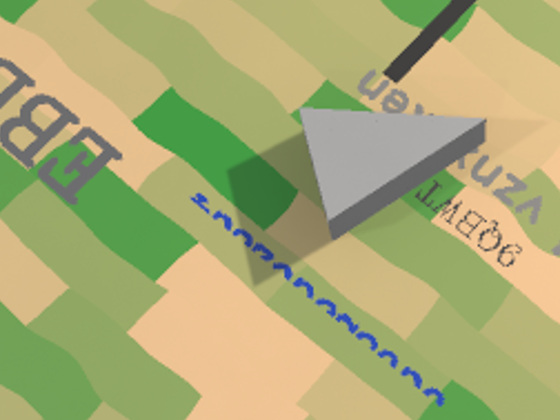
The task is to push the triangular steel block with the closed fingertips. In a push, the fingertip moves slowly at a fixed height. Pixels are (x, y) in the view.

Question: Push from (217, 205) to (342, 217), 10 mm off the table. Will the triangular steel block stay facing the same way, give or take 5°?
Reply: No
